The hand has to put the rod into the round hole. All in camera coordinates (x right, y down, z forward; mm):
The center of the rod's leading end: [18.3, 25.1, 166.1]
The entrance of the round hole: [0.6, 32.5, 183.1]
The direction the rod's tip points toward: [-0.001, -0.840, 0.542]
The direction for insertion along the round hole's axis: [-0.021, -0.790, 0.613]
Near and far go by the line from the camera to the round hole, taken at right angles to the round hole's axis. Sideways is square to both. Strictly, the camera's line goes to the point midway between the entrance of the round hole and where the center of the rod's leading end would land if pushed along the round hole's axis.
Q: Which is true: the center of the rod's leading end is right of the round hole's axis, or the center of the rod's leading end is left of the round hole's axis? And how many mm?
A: Right, 18.8 mm

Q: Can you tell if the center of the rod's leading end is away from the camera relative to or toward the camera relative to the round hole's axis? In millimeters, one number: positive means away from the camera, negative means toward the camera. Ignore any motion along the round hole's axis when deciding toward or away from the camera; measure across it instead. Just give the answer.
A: -16.7

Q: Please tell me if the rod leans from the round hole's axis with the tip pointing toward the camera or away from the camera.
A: Toward

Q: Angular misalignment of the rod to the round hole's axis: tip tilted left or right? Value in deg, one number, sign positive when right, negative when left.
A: 1
